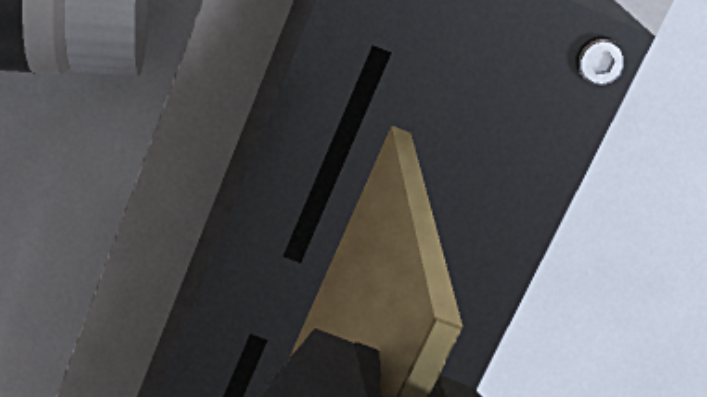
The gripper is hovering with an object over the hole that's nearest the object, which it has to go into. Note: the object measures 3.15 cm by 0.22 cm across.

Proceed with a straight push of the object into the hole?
Yes. It's lined up and straight, so slide it straight in.
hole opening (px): (335, 157)
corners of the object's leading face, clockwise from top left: (391, 124), (410, 132), (300, 379), (282, 373)
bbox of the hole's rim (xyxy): [282, 44, 391, 263]
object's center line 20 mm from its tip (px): (350, 336)
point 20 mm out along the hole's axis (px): (339, 209)
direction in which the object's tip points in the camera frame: [-0.04, -0.40, 0.92]
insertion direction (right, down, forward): [-0.04, -0.40, 0.92]
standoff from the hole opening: 35.7 mm
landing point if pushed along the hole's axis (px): (335, 156)
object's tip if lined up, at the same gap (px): (343, 258)
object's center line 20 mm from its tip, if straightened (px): (350, 336)
